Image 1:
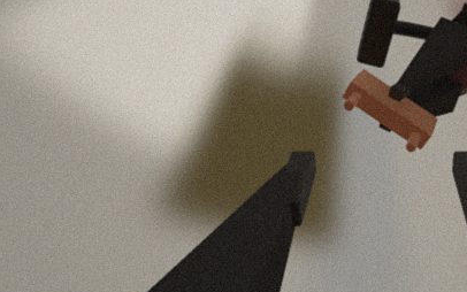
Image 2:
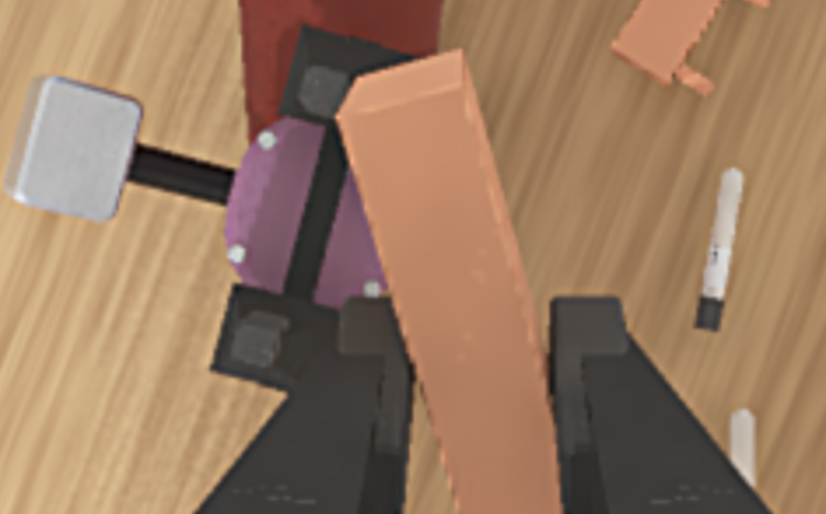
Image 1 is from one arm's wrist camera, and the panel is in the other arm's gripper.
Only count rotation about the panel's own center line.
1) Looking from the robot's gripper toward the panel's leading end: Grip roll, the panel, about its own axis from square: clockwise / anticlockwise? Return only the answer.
anticlockwise
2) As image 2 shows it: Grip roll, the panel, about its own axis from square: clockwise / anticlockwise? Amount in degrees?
anticlockwise, 15.3°
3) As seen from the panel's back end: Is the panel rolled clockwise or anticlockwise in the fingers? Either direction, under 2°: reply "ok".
anticlockwise
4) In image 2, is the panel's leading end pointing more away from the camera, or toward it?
away
